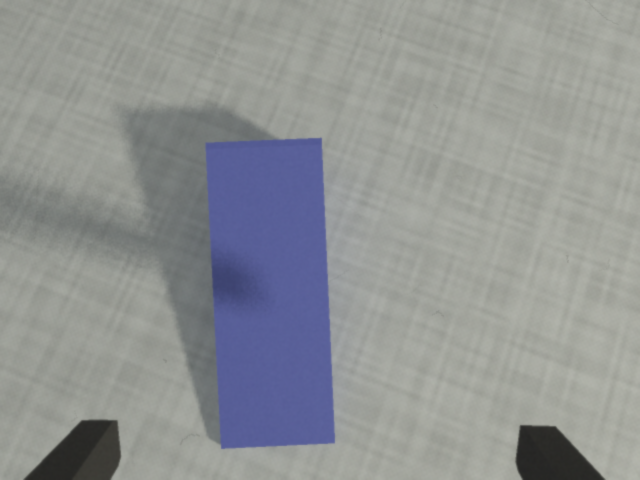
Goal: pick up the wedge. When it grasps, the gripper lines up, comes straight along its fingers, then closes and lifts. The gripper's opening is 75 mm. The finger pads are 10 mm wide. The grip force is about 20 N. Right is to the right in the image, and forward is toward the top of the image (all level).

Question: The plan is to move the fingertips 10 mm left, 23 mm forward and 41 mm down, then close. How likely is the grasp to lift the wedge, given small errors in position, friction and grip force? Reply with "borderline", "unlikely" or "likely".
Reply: borderline

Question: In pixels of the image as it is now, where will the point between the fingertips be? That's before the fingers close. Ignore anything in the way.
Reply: [283, 321]
